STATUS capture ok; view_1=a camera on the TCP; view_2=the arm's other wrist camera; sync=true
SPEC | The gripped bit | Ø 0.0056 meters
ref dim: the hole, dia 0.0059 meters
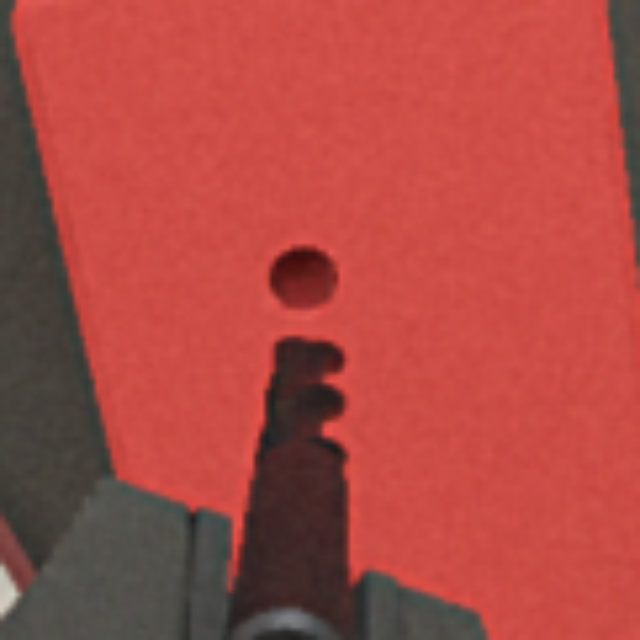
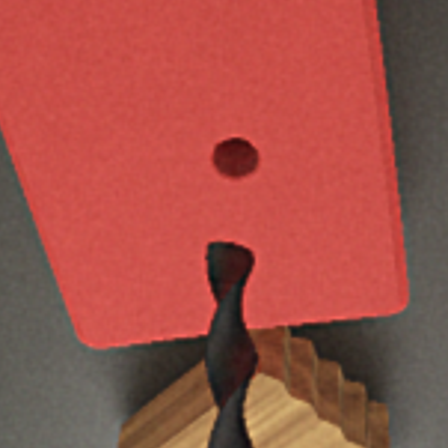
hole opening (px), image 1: (303, 280)
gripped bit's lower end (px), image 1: (309, 355)
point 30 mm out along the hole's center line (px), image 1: (322, 432)
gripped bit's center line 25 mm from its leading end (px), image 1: (302, 438)
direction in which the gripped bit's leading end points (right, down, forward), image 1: [0.02, -0.27, 0.96]
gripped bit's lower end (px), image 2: (230, 250)
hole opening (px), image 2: (235, 158)
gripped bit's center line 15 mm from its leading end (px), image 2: (231, 353)
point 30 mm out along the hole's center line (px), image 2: (220, 300)
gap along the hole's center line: 19.0 mm
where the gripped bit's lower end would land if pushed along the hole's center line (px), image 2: (239, 166)
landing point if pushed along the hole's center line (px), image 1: (298, 268)

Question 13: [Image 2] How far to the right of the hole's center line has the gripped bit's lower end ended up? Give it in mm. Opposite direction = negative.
0.5

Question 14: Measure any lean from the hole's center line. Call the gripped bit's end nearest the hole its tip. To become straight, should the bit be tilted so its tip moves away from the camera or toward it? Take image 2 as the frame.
It should be tilted so its tip moves away from the camera.

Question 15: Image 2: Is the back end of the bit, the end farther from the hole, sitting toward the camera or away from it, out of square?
Away from it

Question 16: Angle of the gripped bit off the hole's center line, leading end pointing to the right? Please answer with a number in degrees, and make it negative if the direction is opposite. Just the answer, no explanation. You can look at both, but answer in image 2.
-5

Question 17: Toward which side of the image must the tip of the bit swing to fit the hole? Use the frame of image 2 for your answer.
Right

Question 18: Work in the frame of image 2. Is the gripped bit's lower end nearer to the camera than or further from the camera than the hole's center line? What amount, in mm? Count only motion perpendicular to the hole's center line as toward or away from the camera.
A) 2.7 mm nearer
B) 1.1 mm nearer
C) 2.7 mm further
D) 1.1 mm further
D

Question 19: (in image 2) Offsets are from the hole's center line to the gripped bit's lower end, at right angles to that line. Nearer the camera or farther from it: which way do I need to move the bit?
Nearer the camera.
